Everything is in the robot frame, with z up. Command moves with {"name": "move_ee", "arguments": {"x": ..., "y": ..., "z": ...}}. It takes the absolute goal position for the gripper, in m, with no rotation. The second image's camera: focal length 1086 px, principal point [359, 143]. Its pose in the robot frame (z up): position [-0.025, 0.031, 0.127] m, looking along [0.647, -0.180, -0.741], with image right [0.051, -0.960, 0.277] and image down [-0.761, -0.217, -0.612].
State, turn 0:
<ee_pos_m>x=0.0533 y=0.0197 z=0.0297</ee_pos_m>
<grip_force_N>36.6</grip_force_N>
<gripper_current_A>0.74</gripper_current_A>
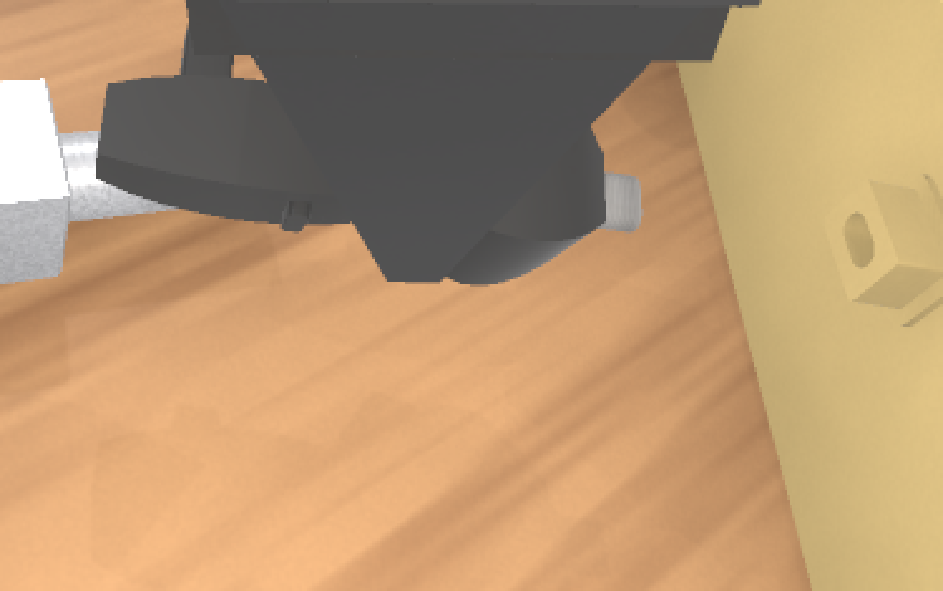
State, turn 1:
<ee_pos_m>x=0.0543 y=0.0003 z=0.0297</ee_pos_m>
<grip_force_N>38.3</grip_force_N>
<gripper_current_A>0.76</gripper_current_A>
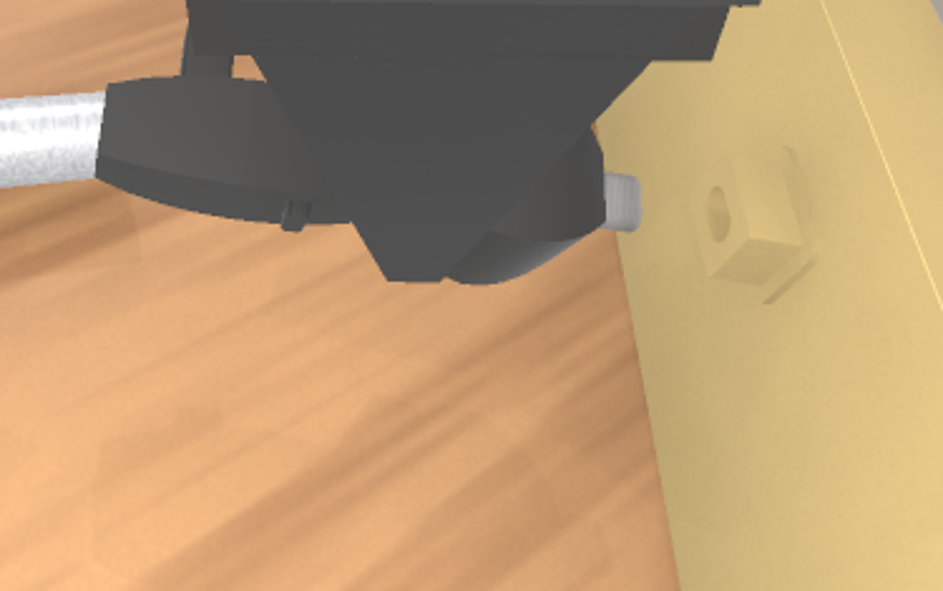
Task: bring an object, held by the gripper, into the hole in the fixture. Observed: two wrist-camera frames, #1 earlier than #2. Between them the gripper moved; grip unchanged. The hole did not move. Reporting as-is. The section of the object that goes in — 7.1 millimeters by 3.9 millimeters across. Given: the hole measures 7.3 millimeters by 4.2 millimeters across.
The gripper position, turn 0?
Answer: x=0.0533 y=0.0197 z=0.0297

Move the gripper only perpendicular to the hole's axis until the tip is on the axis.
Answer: {"name": "move_ee", "arguments": {"x": 0.0525, "y": 0.0002, "z": 0.0328}}
